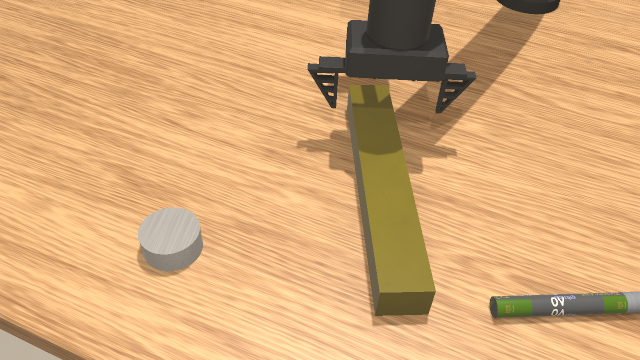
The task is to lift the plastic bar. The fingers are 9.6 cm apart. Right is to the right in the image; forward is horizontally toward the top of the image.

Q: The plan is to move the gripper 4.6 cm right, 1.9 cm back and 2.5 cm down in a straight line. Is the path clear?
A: No.
